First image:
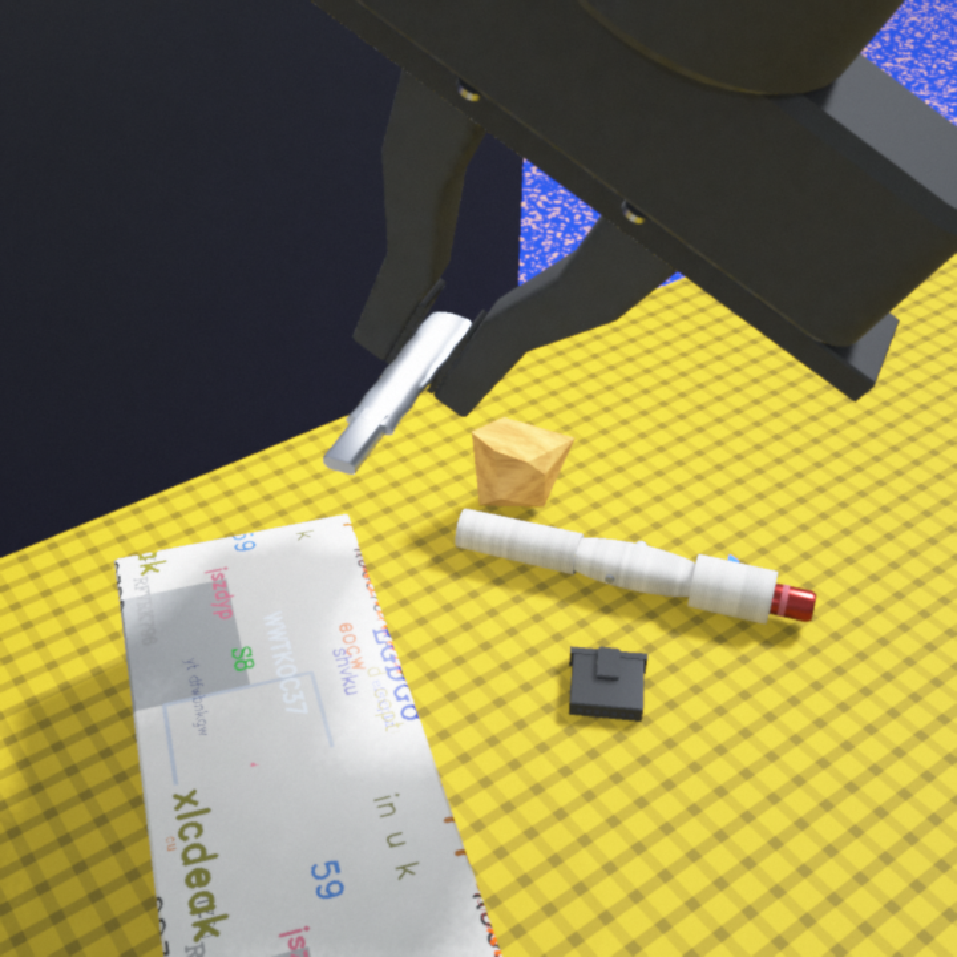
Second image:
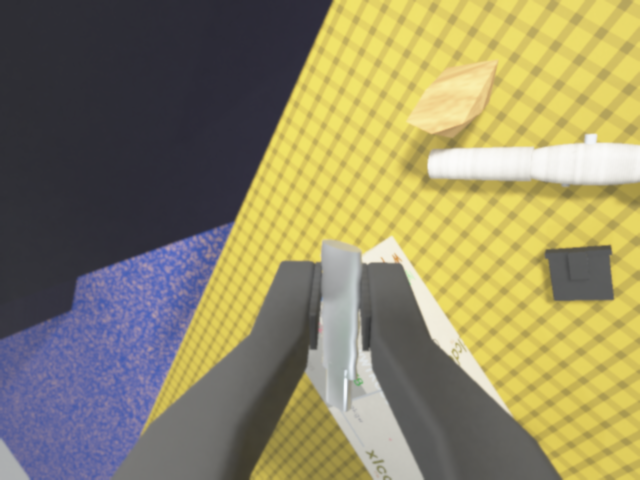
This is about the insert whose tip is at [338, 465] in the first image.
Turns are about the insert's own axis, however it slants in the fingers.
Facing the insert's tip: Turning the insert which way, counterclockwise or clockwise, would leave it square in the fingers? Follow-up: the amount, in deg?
32° clockwise
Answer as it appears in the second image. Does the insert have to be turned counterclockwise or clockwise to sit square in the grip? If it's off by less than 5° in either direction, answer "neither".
counterclockwise
